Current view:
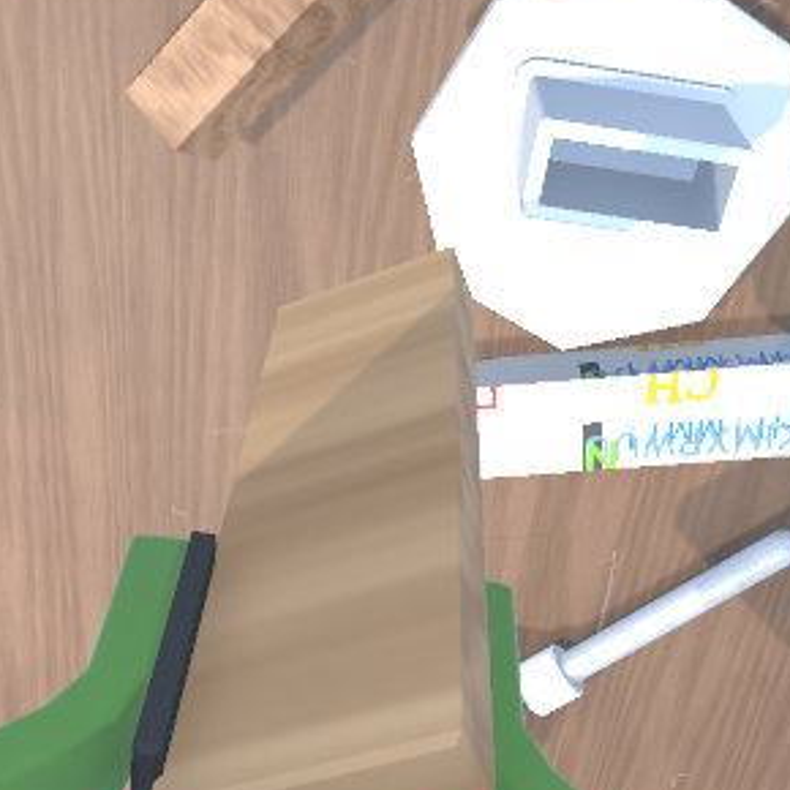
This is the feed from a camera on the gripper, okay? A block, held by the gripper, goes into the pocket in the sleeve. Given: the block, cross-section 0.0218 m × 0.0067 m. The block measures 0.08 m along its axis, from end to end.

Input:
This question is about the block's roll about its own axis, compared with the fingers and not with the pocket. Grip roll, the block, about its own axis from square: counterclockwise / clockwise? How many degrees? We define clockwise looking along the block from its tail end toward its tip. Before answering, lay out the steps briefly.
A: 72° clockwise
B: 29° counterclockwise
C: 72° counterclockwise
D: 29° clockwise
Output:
Across its tip, its midline runs from (296, 327) to (457, 271)
Square in the fingers, that would run from (289, 286) to (460, 312)
So it's rolled about 29° counterclockwise
Answer: B

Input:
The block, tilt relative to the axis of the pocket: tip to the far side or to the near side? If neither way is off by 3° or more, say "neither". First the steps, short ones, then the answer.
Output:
Tip at (375, 299)
50 mm back along its center line: (348, 542)
If it were straight, that would be at (352, 547)
The difference has a component of 5.4 px to the near side
At about 9.78 px/mm, that's 5.4 / 9.78 = 0.6 mm
Its tail end leans asin(0.6 / 50) = 1° that way, so its tip points to the far side
Answer: neither

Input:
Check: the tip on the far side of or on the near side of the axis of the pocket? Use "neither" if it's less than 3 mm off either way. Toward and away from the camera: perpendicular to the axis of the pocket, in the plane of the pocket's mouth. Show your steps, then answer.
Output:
Tip at (375, 299), pocket at (637, 185)
Gap along the axis ≈ 20.9 mm
Pushed straight in, it lands at (381, 233)
Its miss has a component of 3.1 px to the far side
Scale that way ≈ 7.5 px/mm
Offset = 3.1 / 7.5 = 0.4 mm
Answer: neither

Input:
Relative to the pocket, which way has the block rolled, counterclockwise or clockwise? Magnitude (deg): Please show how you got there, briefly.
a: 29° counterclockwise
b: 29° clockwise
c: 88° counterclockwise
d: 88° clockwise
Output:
Across its tip, its midline runs from (296, 327) to (457, 271)
Matched to the pocket, that would run from (289, 286) to (460, 312)
So it's rolled about 29° counterclockwise
Answer: a
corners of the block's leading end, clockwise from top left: (287, 308), (449, 250), (465, 291), (304, 346)
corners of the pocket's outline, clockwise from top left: (552, 136), (739, 165), (718, 232), (537, 205)
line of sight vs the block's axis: 24°
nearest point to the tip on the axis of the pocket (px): (661, 248)
